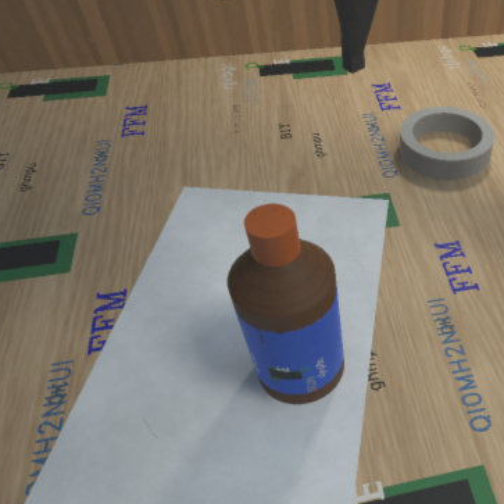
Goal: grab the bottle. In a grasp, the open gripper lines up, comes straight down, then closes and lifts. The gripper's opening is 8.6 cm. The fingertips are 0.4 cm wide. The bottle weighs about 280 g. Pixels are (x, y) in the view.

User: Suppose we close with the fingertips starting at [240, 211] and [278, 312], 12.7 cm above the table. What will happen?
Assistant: It slips out as the fingers close.
